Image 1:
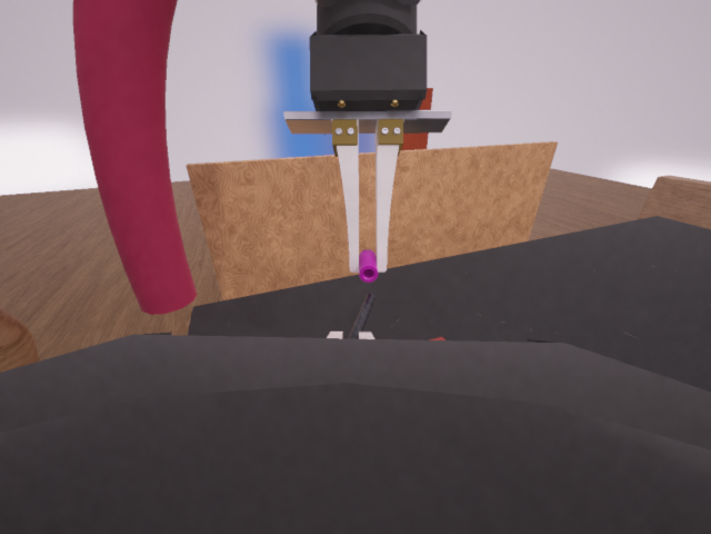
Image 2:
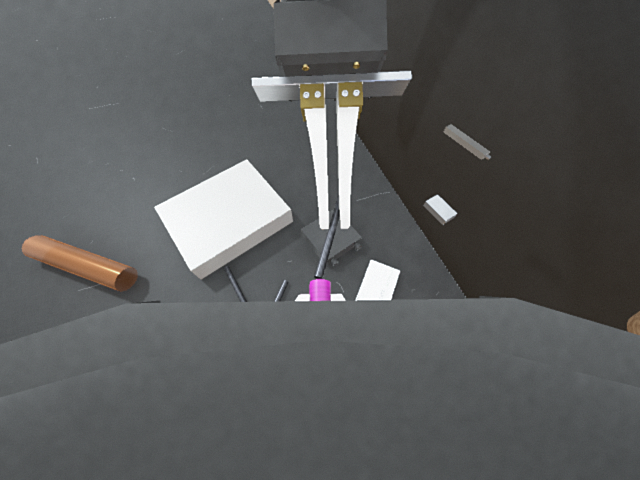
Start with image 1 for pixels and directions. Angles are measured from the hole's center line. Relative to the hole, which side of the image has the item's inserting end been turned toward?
Right

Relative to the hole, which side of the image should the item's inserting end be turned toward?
Left

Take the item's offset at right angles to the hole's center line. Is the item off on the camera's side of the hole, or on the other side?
the other side
